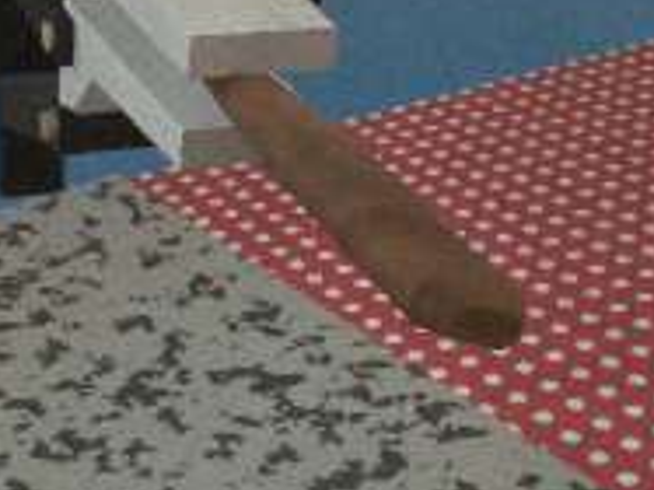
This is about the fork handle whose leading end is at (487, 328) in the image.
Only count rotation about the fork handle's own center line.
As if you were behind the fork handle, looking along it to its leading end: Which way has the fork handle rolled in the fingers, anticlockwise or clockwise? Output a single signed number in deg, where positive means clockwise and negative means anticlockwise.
-21.9
